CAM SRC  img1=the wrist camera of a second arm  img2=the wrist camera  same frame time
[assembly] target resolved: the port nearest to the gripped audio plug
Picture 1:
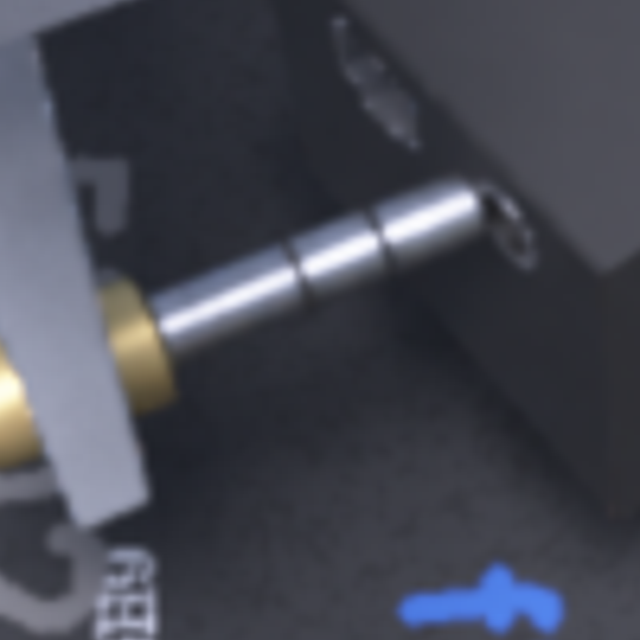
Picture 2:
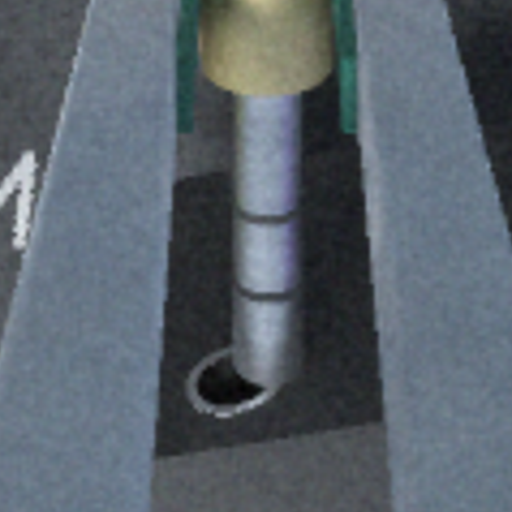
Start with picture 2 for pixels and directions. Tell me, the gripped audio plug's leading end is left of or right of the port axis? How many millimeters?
Right, 3.2 mm

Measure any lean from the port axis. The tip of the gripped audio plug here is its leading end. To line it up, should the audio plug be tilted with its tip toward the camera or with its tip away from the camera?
Tilt it 3° with its tip toward the camera.

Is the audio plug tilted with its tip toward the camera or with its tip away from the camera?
It's tilted 3° with its tip away from the camera.

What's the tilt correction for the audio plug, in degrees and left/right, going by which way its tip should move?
10° right

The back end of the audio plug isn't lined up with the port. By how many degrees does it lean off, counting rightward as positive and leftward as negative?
+10°

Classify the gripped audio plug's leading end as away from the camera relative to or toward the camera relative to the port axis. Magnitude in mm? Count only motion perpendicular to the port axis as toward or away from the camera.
Toward, 0.8 mm
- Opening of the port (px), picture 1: [505, 224]
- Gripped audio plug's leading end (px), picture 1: [477, 202]
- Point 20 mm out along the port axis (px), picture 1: [311, 347]
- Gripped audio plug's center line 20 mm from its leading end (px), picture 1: [263, 291]
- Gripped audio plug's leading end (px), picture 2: [270, 369]
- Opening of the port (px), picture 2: [235, 379]
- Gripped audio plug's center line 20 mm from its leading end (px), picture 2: [268, 167]
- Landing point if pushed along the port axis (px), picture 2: [271, 375]
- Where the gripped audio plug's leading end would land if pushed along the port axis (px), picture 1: [483, 199]

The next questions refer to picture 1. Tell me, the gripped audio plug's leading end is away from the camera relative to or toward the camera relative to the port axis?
Away

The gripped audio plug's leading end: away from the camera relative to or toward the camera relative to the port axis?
Away
